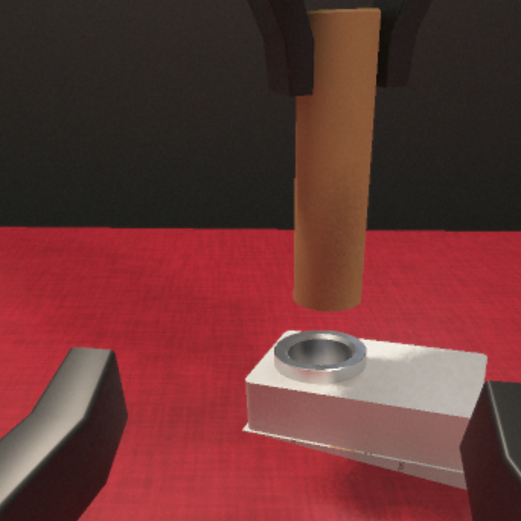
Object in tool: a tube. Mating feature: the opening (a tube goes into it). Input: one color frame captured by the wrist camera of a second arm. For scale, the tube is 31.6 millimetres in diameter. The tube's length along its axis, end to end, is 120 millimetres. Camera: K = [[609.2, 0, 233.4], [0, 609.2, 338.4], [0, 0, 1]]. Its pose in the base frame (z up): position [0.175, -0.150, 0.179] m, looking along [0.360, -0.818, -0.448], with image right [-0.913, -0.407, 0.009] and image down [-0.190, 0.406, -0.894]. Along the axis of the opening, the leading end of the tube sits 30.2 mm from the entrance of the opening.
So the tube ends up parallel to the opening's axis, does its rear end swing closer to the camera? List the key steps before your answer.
If it were straight, the tube would be seen about 69° from end-on
It's seen about 67° from end-on
Its rear end leans 69 - 67 = 2° closer to the camera, so its tip points farther from the camera
So: No
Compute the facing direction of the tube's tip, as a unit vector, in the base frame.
[-0.03, -0.03, -1.00]
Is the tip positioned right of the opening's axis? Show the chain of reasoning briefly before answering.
Tip at (327, 297), opening at (319, 348)
Gap along the axis ≈ 30.2 mm
Pushed straight in, it lands at (326, 354)
Its miss has a component of 7.1 px right
Scale that way ≈ 2.03 px/mm
Offset = 7.1 / 2.03 = 3.5 mm
So: Yes
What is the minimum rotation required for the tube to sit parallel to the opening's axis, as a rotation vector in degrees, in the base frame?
[1, 3, 0]
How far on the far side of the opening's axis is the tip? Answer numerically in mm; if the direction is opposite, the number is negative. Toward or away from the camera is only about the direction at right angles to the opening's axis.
-6.9
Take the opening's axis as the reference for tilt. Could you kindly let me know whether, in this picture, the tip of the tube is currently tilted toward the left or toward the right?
The tip is tilted toward the left.
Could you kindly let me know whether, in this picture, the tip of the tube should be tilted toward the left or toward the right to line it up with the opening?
The tip should be tilted toward the right.
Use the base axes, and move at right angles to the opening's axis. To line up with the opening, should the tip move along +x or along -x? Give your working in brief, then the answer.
Move right ≈ -3.5 mm, along [-0.96, -0.28, 0.07]
Move farther from the camera ≈ 6.9 mm, along [0.28, -0.96, -0.02]
x: -3.5 × -0.96 + 6.9 × 0.28 = 5.3 mm
So: +x
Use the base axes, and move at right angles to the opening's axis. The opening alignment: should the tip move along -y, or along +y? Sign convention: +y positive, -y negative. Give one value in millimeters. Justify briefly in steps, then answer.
Move right ≈ -3.5 mm, along [-0.96, -0.28, 0.07]
Move farther from the camera ≈ 6.9 mm, along [0.28, -0.96, -0.02]
y: -3.5 × -0.28 + 6.9 × -0.96 = -5.6 mm
So: -5.6
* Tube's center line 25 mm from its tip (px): (329, 246)
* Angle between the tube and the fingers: 2°
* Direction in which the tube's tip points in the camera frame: [0.03, 0.89, 0.46]
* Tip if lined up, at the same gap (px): (319, 292)
